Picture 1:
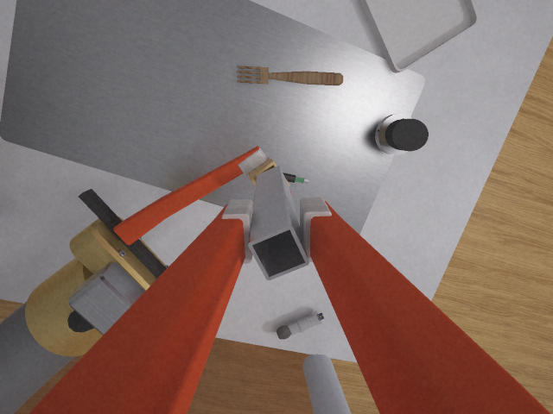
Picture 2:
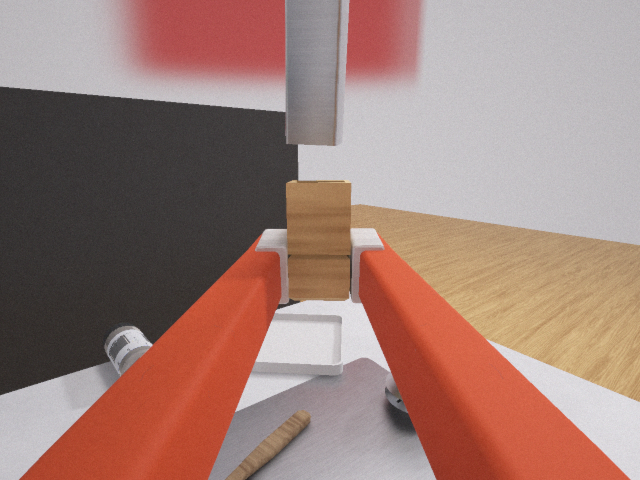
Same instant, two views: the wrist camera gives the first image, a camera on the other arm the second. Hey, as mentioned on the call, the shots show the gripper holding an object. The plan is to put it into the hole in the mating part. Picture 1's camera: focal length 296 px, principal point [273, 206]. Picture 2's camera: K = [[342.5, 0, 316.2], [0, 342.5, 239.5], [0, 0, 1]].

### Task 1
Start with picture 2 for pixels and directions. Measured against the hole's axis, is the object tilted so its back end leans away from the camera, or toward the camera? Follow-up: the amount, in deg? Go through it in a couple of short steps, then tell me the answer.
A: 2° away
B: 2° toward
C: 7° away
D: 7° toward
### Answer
If it were straight, the object would be seen about 93° from end-on
It's seen about 86° from end-on
Its back end leans 93 - 86 = 7° toward the camera, so its leading end points away from the camera
Answer: D

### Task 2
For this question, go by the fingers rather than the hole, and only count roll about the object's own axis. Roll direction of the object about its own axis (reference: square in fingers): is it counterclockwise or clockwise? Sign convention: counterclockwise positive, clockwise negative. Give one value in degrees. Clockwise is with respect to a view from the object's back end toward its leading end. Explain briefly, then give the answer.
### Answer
Across its leading end, its midline runs from [291, 142] to [339, 144]
Square in the fingers, that would run from [295, 141] to [336, 144]
So it's rolled about 23° counterclockwise
Answer: 23

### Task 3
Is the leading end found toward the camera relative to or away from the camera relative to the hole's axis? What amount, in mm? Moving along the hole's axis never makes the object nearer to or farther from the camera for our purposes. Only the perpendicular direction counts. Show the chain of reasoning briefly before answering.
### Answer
Leading end at [315, 143], hole at [319, 181]
Gap along the axis ≈ 11.5 mm
Pushed straight in, it lands at [315, 181]
Its miss has a component of 0.2 px away from the camera
Scale that way ≈ 0.15 px/mm
Offset = 0.2 / 0.15 = 1.3 mm
Answer: 1.3 mm away

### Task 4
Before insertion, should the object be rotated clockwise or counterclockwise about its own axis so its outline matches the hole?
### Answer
counterclockwise

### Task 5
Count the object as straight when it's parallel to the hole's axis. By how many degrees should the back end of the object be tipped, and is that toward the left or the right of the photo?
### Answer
2°, toward the left.

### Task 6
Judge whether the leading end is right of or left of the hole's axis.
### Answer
left

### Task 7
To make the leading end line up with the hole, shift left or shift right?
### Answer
right

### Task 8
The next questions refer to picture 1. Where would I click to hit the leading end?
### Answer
[272, 181]

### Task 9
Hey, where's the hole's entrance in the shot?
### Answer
[270, 181]

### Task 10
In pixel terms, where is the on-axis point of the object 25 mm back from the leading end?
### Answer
[273, 194]

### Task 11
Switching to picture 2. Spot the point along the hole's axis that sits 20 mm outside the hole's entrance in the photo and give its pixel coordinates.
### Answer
[319, 113]

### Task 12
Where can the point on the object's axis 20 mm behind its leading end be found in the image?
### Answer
[317, 71]

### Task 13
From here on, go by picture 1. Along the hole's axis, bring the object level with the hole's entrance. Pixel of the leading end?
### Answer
[270, 178]
